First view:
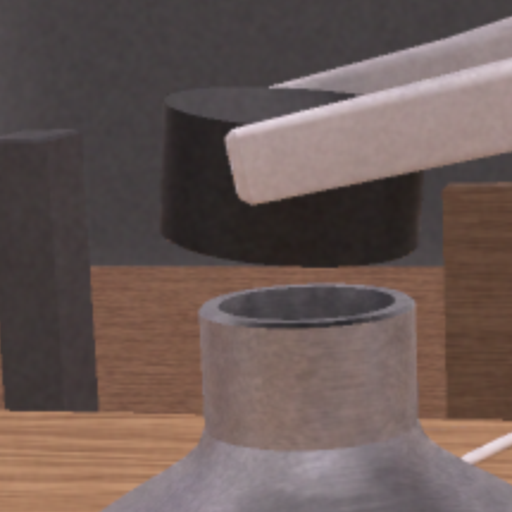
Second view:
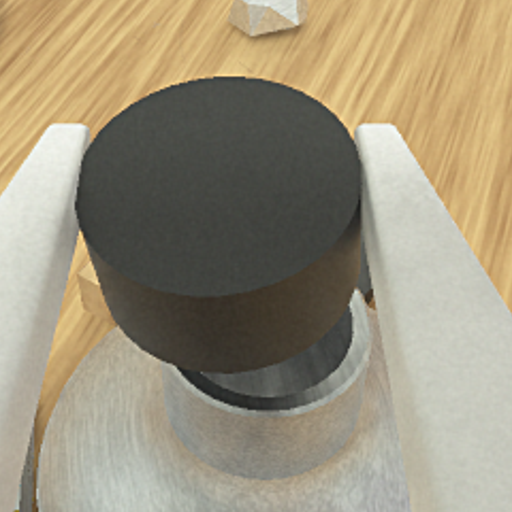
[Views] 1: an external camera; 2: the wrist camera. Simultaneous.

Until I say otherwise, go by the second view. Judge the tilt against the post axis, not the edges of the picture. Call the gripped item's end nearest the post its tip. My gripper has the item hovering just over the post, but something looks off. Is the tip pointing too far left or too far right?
Too far right.
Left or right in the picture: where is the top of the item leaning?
Left
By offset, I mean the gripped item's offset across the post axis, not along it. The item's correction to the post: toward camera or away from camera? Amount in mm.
Toward camera, 2.8 mm.
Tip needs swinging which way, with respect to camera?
Toward the camera.
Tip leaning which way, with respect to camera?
Away from the camera.
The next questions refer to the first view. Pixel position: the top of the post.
(306, 302)
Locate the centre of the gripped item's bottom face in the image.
(289, 236)
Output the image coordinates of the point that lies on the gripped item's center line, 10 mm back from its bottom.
(293, 166)
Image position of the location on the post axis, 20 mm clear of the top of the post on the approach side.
(301, 165)
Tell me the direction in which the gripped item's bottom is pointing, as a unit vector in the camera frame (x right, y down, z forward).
[-0.06, 0.96, 0.27]
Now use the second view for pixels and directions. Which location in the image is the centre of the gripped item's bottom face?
(229, 258)
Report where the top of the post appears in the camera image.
(265, 320)
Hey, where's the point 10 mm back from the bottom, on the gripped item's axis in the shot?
(223, 215)
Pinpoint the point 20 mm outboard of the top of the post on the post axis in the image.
(269, 230)
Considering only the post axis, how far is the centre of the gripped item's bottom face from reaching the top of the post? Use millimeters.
10.7 mm
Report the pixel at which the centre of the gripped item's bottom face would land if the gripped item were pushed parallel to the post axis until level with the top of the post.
(229, 305)
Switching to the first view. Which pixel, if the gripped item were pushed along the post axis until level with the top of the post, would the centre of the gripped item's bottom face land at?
(292, 310)
